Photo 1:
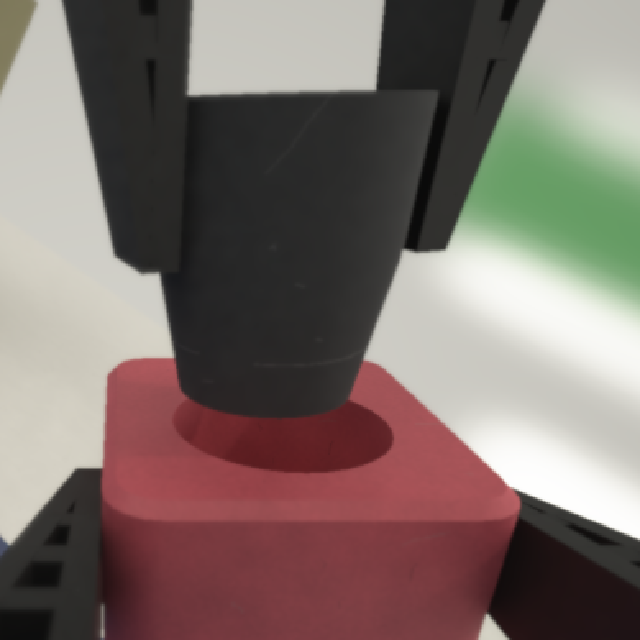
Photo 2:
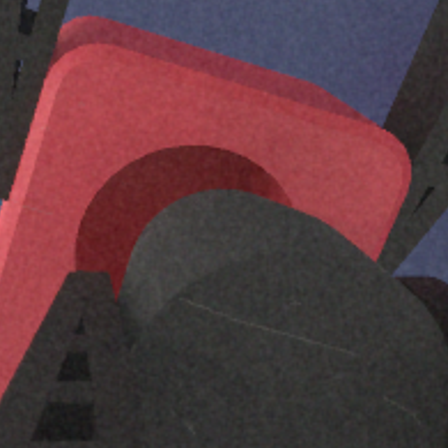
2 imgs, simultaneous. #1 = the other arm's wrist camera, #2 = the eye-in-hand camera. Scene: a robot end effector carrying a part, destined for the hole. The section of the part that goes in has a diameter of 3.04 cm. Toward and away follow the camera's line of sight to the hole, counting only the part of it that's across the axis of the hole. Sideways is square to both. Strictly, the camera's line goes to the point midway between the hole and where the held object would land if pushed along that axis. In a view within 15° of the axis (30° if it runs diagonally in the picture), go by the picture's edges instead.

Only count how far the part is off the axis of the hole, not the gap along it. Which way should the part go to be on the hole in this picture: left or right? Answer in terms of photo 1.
right

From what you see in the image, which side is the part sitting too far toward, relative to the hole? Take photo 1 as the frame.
The left

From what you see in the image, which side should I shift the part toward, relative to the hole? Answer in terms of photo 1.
The right

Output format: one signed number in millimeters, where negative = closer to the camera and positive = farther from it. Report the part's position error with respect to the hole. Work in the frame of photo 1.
-1.2
